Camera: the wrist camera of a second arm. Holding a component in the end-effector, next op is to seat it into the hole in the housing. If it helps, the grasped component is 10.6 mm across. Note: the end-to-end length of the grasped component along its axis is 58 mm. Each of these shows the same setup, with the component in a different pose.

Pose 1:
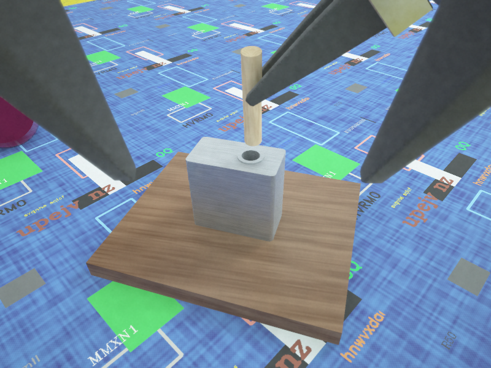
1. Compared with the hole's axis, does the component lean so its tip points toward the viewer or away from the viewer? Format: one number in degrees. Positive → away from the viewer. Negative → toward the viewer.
10

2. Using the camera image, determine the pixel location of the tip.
[253, 140]

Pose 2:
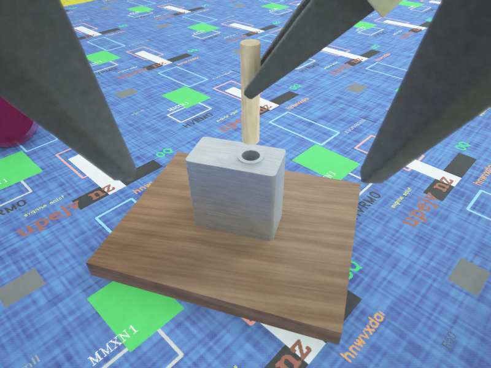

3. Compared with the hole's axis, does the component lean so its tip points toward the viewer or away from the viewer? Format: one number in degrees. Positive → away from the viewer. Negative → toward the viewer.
0

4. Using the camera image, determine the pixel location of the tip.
[250, 140]

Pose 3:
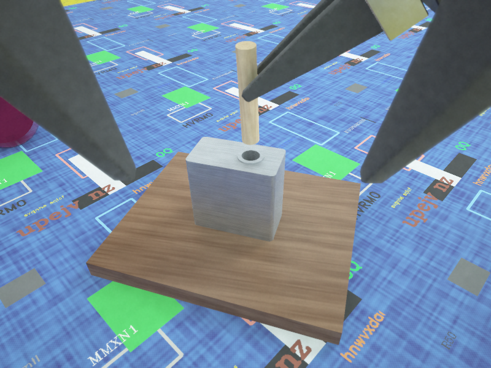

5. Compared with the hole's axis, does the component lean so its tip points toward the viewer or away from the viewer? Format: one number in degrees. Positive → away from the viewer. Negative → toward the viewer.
5

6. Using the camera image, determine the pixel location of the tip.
[250, 139]

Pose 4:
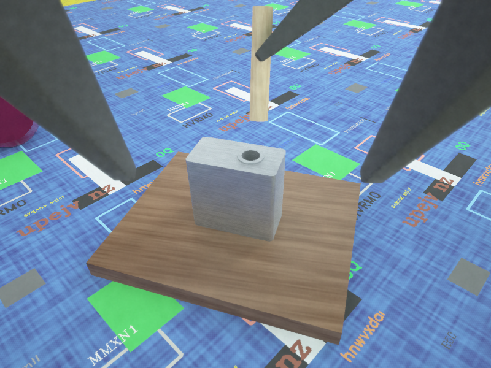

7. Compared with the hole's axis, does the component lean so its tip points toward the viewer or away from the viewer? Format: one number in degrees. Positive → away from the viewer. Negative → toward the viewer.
-19

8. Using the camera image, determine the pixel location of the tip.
[258, 120]

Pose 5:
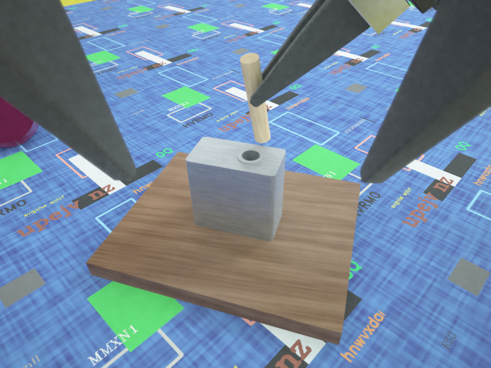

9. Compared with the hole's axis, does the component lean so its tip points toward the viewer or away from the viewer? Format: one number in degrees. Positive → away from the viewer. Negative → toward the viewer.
11

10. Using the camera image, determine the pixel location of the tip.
[262, 137]

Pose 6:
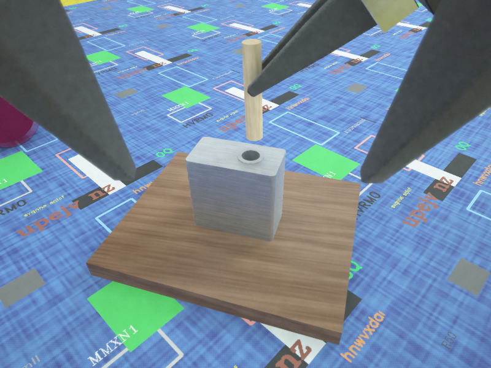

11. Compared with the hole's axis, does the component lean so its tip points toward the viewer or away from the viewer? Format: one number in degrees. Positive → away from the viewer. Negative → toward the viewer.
-2

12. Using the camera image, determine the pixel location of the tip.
[254, 136]

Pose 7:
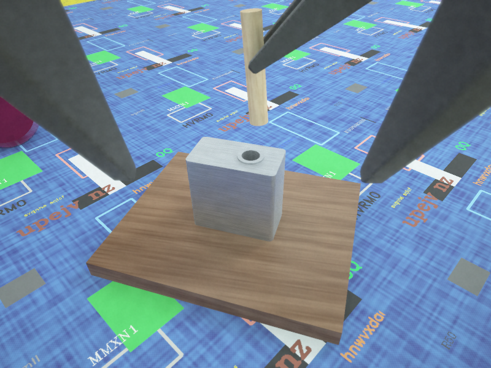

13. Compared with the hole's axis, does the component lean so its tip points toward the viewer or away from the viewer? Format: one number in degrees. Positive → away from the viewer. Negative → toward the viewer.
-4

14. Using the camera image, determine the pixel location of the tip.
[258, 121]

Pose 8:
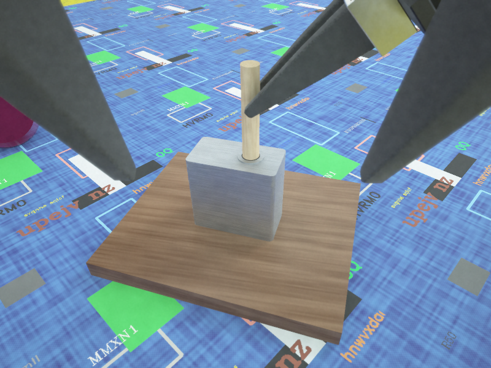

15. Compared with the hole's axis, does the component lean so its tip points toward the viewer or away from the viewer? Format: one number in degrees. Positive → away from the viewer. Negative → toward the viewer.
0

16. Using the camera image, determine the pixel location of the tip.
[250, 155]
